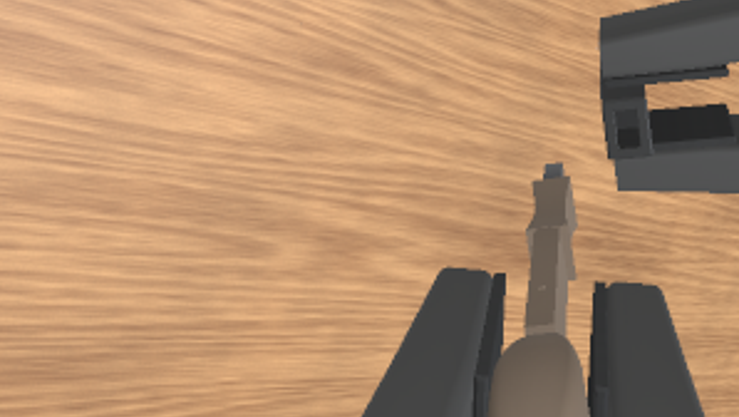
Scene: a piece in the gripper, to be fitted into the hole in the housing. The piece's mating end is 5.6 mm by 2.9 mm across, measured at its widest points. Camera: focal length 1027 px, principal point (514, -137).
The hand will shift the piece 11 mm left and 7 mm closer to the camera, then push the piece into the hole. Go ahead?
Not yet. That move goes the wrong way. Shift the piece 11 mm right and 7 mm closer to the camera. Then slide it straight in.
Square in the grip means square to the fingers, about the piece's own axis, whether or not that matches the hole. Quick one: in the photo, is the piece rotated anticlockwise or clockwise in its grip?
It's rotated anticlockwise in its grip.
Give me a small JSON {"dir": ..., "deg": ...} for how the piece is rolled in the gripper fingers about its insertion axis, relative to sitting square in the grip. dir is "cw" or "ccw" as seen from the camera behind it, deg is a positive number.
{"dir": "ccw", "deg": 12}
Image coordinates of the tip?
(556, 179)
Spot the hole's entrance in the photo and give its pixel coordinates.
(627, 129)
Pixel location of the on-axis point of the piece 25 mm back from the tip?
(551, 255)
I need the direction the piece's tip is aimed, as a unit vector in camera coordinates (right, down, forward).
[0.07, -0.11, 0.99]
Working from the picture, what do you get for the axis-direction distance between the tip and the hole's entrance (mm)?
3
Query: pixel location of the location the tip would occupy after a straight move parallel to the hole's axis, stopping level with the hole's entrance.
(556, 172)
